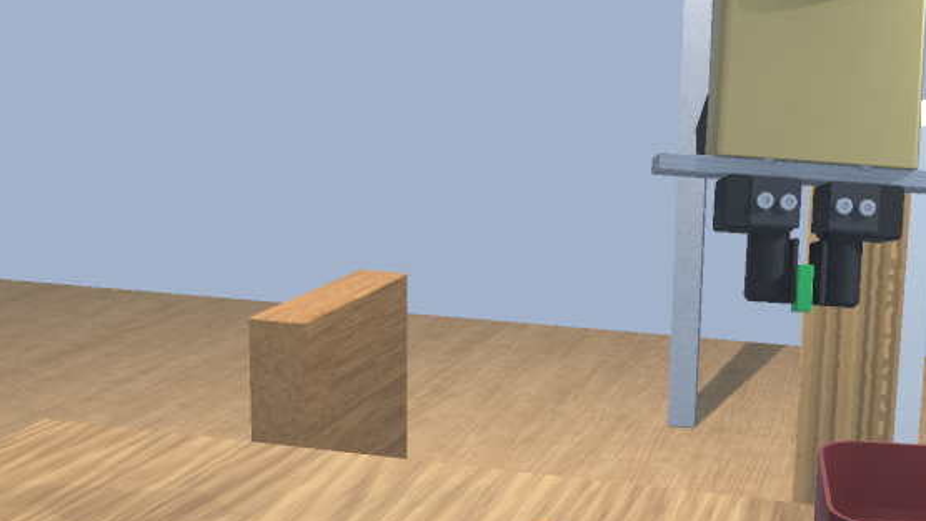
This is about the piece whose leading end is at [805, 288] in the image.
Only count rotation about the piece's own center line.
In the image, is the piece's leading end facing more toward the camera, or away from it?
toward

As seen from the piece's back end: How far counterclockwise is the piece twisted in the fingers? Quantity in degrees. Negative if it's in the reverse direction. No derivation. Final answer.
-1
